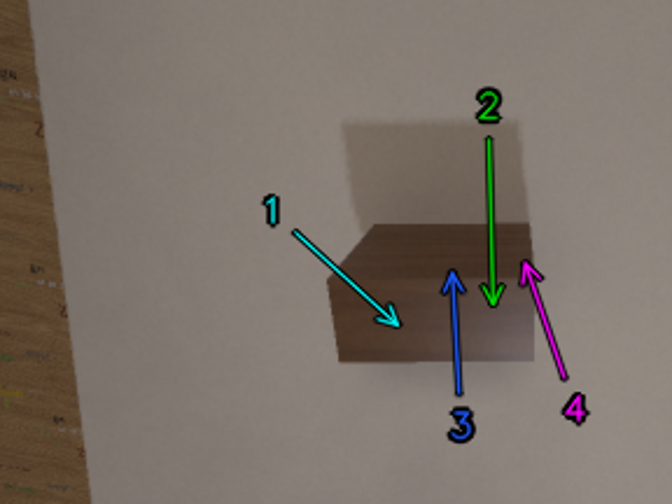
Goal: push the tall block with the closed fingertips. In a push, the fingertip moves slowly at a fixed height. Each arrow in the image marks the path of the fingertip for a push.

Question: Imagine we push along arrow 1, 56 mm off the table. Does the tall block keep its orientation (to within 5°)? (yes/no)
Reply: no
